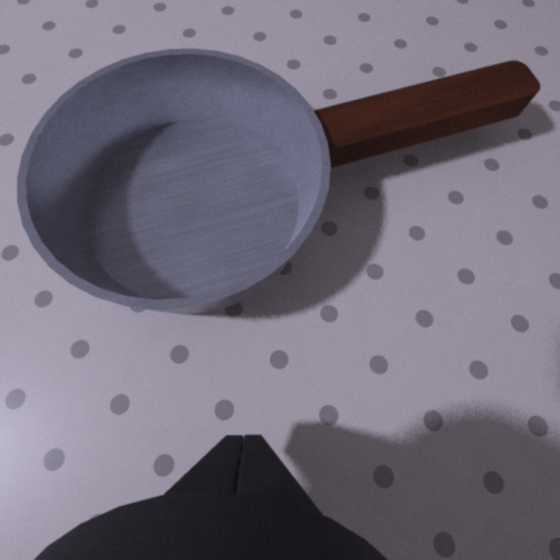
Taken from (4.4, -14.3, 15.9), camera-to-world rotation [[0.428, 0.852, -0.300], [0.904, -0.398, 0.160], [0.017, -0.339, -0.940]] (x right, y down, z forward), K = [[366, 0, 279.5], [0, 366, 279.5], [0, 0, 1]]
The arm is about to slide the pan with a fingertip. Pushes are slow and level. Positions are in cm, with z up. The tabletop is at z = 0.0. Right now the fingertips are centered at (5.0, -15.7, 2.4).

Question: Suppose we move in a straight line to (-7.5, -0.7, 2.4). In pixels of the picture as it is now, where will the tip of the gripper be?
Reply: (418, 63)

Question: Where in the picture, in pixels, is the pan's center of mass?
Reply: (209, 186)

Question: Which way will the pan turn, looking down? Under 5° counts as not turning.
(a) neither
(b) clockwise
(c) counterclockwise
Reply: c

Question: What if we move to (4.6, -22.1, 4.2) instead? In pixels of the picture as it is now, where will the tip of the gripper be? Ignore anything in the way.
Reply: (11, 555)

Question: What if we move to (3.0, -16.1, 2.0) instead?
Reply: (211, 399)

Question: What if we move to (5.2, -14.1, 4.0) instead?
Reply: (290, 436)
